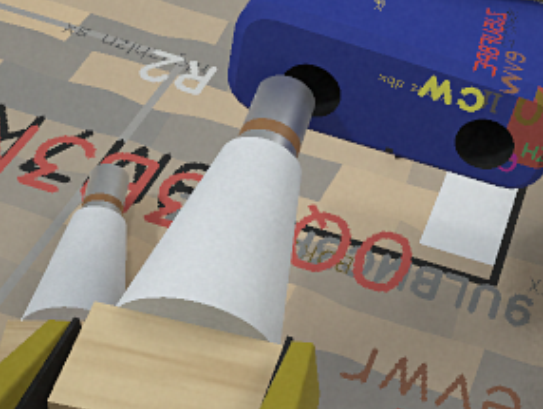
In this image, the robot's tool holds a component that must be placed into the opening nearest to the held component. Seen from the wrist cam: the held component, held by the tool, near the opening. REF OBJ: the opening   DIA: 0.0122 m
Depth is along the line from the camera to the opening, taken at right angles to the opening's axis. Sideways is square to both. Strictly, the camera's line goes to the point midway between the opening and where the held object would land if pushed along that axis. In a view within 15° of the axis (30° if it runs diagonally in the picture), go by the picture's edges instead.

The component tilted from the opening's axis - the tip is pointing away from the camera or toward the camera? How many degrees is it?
toward, 10°
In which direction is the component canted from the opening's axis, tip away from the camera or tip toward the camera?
toward
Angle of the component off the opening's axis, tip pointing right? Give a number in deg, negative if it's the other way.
-5
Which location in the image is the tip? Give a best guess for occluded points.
[287, 96]
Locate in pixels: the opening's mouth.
[310, 91]
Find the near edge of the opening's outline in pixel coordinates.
[322, 68]
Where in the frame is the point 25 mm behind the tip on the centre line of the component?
[251, 190]
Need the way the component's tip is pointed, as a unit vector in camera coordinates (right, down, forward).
[0.09, -0.73, 0.68]
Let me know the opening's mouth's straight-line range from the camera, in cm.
19.4 cm
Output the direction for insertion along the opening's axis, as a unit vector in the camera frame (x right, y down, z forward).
[0.07, -0.58, 0.81]
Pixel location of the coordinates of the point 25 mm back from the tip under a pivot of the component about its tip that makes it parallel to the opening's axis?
[248, 169]
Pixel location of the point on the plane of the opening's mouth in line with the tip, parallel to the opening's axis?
[290, 89]
